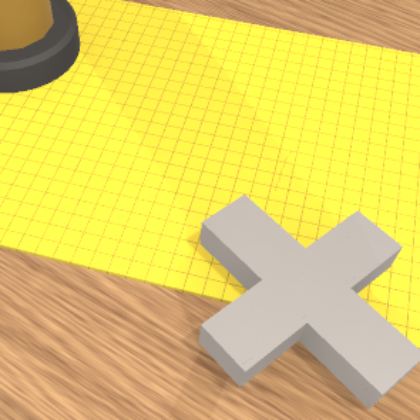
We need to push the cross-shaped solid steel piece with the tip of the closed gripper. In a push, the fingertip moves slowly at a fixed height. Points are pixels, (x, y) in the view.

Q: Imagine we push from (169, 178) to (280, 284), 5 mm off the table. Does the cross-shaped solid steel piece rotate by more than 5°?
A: No.
